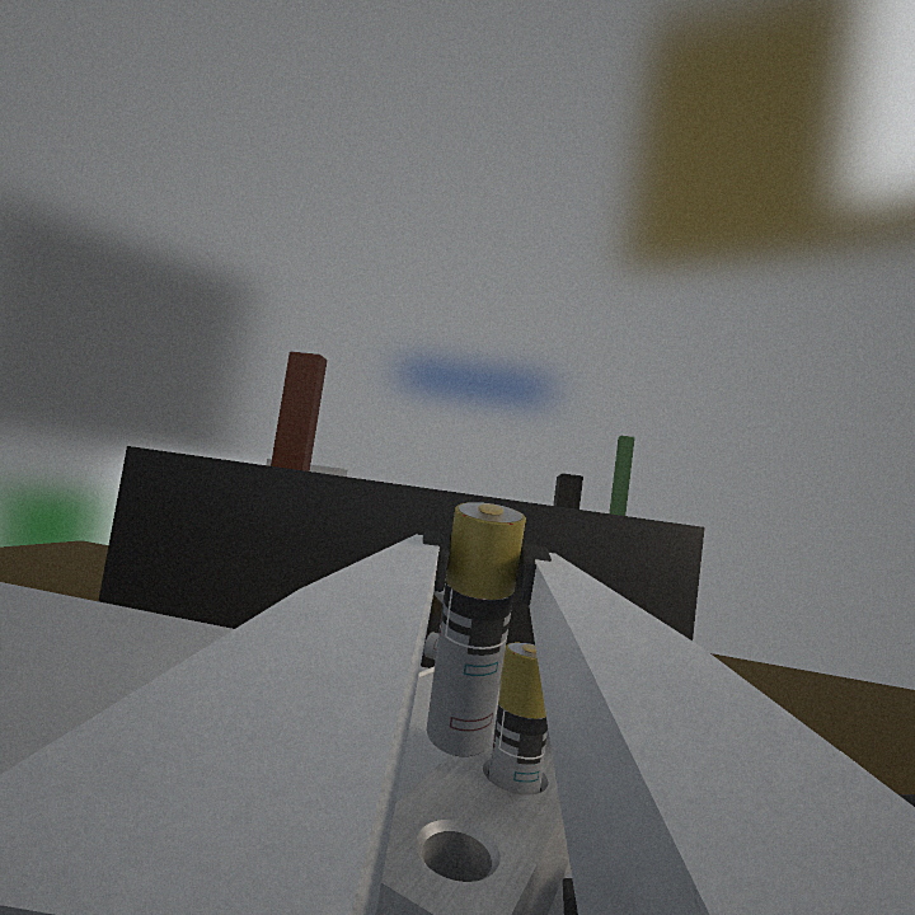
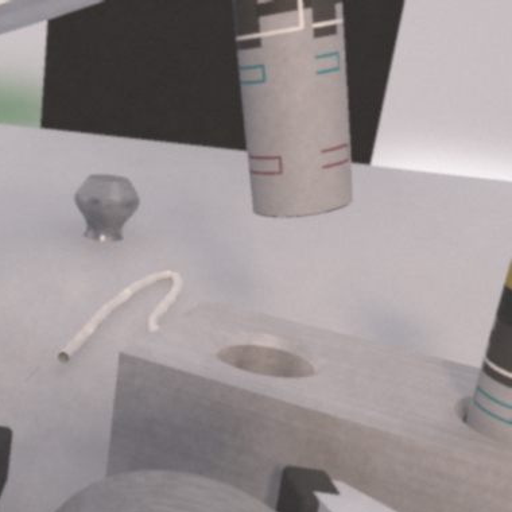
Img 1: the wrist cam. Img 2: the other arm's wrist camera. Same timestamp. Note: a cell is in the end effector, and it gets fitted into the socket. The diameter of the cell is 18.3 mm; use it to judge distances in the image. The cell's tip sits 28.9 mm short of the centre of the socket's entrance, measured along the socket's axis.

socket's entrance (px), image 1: (457, 848)
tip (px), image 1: (458, 732)
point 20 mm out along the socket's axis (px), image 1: (467, 772)
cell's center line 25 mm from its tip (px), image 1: (470, 652)
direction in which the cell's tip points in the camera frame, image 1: [-0.12, 0.98, 0.18]
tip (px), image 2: (302, 206)
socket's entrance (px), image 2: (266, 353)
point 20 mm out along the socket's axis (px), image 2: (284, 256)
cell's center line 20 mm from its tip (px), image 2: (293, 98)
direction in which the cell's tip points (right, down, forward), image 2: [0.16, 0.94, 0.31]
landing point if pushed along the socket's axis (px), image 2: (276, 347)
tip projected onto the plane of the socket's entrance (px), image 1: (444, 839)

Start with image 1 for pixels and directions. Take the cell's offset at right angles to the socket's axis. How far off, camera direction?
2 mm too far from the camera.

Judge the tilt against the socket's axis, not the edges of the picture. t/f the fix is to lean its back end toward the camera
false

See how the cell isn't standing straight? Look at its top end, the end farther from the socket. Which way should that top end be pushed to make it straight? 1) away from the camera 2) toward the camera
1
